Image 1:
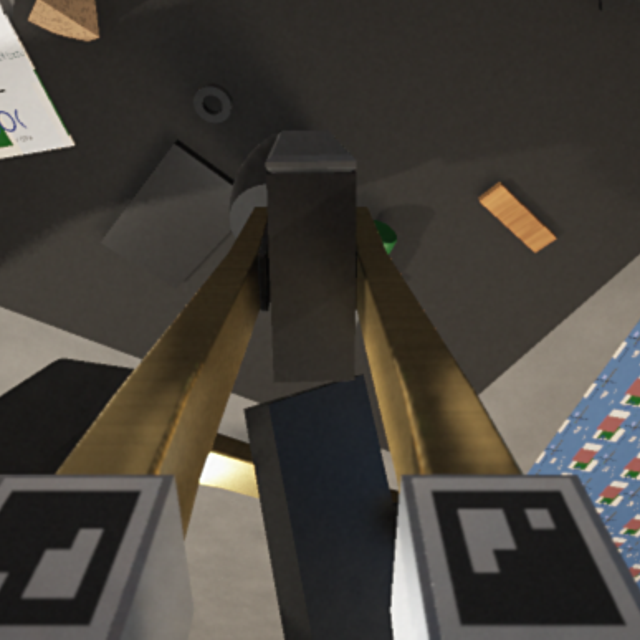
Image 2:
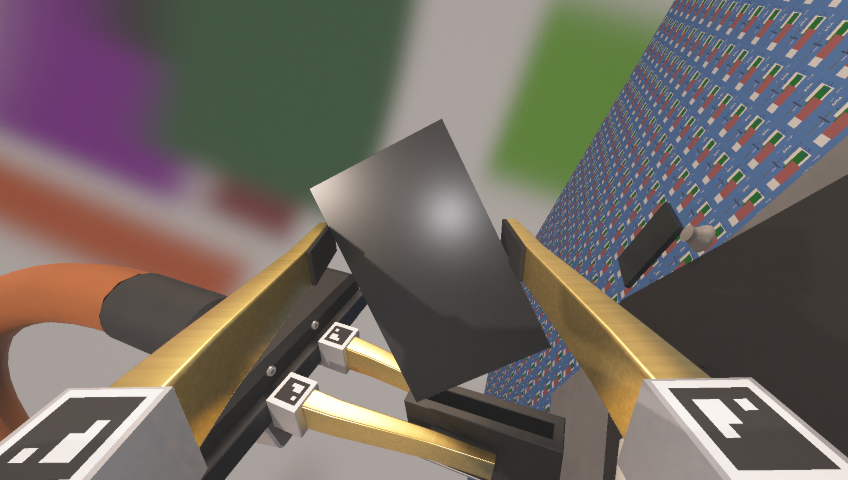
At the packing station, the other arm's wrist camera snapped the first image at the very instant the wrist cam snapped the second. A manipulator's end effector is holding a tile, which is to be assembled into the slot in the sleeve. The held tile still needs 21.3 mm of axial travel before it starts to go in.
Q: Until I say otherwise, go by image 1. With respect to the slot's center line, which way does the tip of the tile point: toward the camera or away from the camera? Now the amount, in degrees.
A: away, 28 degrees
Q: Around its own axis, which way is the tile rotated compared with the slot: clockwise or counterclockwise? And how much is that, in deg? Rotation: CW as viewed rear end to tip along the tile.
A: counterclockwise, 24 degrees
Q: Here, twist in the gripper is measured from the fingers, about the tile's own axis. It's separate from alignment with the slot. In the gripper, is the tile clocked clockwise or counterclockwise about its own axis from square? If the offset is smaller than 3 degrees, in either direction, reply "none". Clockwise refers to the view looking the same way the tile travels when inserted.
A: clockwise
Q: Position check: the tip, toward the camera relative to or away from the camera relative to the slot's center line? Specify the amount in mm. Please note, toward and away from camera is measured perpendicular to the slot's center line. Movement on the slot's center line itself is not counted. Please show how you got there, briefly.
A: Image 1: tip at x=314, y=388, slot at x=310, y=313
Image 2: tip at x=481, y=371, slot at x=480, y=408
Let g be the gap along the axis, d the offset away from image 1's camera, and s the offset to the right in image 1
s ≈ 0.7 mm
In image 1 it looks 19.4 mm out along the axis: 0.92 g - 0.39 d = 19.4
In image 2 it looks 0.8 mm across the axis (right is positive): 0.96 d + 0.27 s = 0.8
Solving: g = 21.4 mm, d = 0.6 mm
So: away, 0.6 mm
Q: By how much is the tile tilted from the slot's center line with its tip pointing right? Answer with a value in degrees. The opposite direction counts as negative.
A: -11
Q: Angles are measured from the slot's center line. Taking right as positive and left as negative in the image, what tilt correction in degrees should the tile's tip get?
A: 11°
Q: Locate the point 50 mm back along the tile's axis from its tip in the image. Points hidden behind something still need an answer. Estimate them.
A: x=357, y=597
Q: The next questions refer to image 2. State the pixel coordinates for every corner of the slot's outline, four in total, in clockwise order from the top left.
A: x=422, y=383, x=553, y=423, x=552, y=438, x=416, y=394
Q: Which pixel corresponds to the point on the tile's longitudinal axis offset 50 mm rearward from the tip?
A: x=427, y=262
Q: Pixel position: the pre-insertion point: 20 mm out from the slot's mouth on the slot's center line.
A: x=479, y=375
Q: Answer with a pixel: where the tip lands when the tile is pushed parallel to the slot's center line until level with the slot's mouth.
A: x=482, y=407
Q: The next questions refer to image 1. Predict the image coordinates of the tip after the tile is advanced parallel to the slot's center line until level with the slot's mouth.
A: x=313, y=312
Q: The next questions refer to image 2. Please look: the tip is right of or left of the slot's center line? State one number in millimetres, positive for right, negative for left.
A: 0.8
